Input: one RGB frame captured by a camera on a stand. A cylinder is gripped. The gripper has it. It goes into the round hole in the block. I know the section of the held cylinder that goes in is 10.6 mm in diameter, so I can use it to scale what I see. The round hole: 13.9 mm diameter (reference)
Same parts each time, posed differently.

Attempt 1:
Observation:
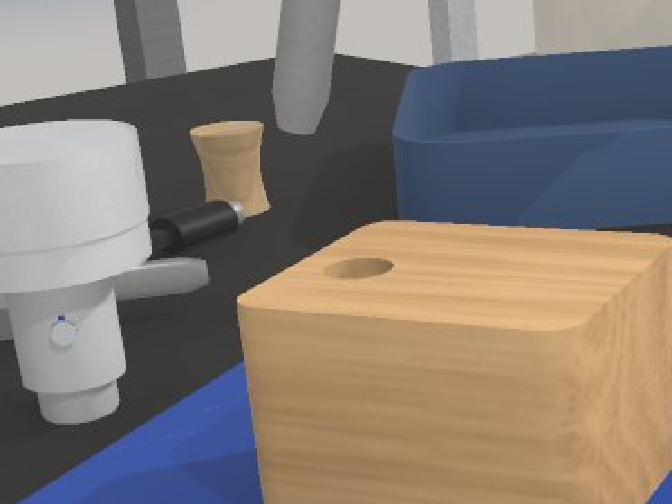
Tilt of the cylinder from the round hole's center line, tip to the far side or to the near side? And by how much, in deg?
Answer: far side, 4 degrees
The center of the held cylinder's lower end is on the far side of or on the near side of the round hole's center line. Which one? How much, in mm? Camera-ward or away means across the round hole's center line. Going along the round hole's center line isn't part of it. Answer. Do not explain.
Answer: far side, 4.4 mm
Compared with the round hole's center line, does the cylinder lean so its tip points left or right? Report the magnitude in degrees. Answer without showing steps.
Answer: left, 13 degrees
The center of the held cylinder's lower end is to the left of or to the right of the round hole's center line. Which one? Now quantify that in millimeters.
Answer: left, 8.8 mm
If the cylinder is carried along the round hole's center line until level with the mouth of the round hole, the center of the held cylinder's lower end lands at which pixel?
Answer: (312, 266)

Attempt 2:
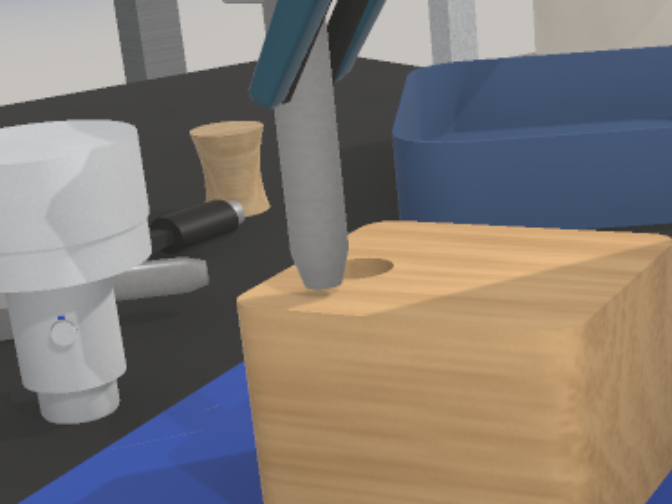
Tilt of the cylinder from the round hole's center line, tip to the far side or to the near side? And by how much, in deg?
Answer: 0 degrees
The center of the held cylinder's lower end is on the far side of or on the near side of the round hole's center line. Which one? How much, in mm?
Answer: near side, 14.4 mm
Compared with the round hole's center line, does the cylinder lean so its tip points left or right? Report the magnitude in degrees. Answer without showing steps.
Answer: 0 degrees
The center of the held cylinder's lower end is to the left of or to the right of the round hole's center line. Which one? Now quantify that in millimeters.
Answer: left, 6.7 mm
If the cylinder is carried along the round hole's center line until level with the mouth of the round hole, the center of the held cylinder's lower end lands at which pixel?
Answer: (324, 293)

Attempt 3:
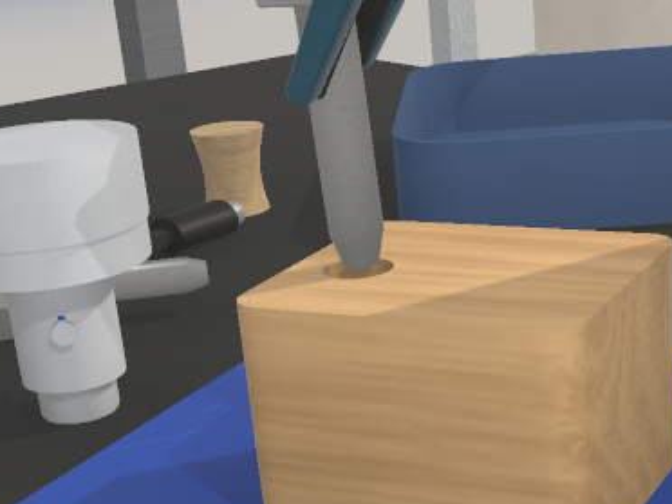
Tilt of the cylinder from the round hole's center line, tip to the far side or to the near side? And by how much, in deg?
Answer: far side, 5 degrees
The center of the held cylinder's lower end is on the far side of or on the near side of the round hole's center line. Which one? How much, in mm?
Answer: far side, 1.6 mm
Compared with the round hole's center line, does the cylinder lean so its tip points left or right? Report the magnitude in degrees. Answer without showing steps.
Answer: right, 3 degrees
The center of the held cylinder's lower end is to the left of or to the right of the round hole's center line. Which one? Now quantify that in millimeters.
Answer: right, 0.7 mm
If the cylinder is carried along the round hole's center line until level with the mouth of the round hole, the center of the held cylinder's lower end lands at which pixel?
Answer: (361, 265)

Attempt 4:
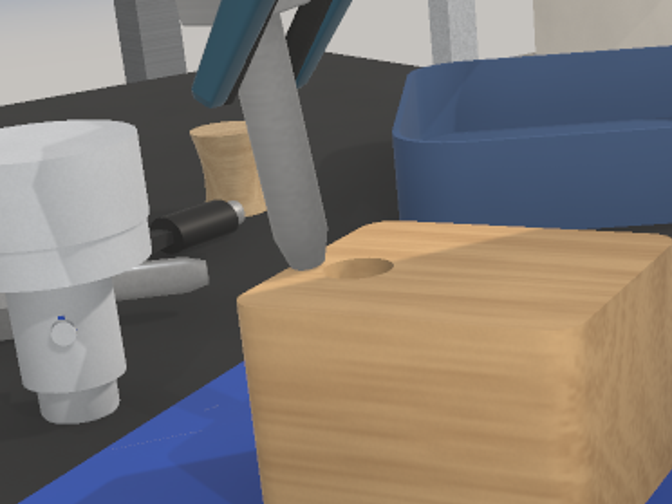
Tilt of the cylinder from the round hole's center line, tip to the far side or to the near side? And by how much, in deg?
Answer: far side, 10 degrees
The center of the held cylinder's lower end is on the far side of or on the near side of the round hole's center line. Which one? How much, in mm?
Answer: far side, 4.9 mm
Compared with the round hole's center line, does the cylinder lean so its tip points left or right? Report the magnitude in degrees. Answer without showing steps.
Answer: right, 6 degrees
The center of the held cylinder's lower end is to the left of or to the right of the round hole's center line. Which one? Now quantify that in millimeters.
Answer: left, 9.6 mm
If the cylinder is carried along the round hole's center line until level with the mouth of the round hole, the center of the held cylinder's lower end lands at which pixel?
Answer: (308, 266)

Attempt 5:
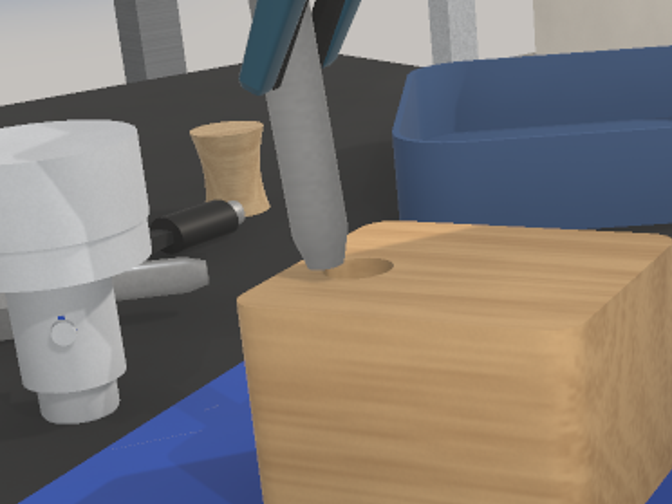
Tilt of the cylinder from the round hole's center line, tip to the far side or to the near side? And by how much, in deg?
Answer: near side, 1 degree
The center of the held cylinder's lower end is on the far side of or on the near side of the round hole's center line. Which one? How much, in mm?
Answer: near side, 6.0 mm
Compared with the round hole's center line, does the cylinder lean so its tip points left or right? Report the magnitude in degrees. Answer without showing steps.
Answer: right, 4 degrees
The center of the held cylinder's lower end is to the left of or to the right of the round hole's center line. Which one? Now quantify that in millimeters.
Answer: left, 6.0 mm
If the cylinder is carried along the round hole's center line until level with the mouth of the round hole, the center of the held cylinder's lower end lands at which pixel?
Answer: (327, 280)

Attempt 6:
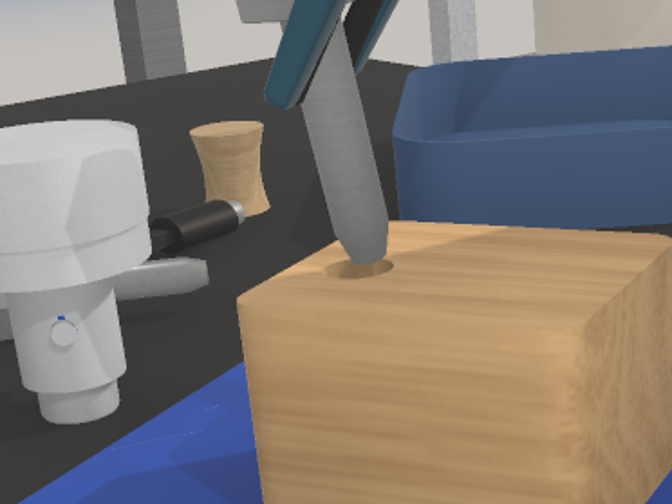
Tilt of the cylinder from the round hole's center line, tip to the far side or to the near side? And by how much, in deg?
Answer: far side, 12 degrees
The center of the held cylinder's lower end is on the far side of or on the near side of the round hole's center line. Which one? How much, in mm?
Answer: near side, 0.3 mm
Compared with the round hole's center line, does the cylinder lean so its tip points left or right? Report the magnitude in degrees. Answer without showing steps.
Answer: right, 8 degrees
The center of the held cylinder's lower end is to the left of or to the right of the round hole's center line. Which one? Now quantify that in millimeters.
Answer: right, 2.3 mm
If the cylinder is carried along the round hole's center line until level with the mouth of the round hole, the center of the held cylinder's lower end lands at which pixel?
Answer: (370, 267)

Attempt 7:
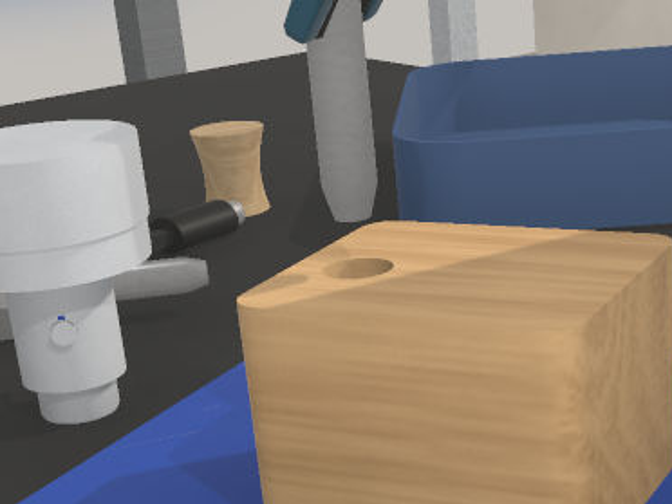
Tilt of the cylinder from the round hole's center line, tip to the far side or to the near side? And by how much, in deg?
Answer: 0 degrees
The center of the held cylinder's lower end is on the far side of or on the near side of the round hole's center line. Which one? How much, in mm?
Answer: 0.0 mm
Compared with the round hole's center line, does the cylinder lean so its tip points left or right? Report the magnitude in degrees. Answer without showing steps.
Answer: 0 degrees
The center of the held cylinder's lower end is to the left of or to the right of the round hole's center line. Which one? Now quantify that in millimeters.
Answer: 0.0 mm
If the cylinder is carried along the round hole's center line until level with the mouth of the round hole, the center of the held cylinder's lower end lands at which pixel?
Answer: (357, 268)

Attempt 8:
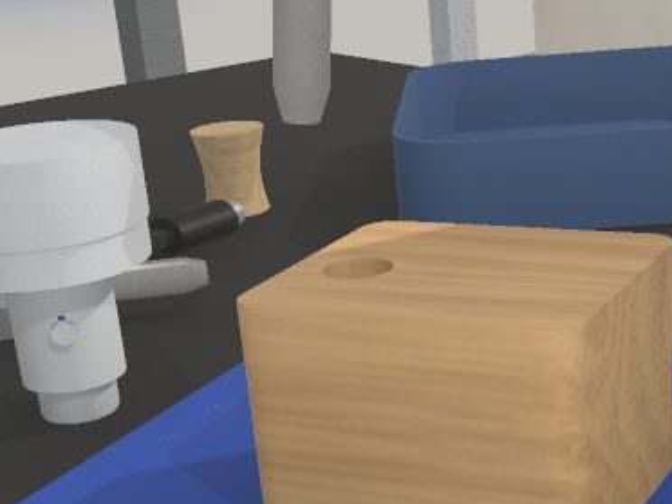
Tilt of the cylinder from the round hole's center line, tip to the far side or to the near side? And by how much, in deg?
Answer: near side, 1 degree
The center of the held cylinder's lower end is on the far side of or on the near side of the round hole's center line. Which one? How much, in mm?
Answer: far side, 2.9 mm
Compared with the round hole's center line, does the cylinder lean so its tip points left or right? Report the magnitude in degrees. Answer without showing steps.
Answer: left, 7 degrees
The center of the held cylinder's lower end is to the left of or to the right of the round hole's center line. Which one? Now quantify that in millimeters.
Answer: left, 7.7 mm
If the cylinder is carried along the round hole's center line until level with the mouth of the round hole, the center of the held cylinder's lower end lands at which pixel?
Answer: (317, 268)
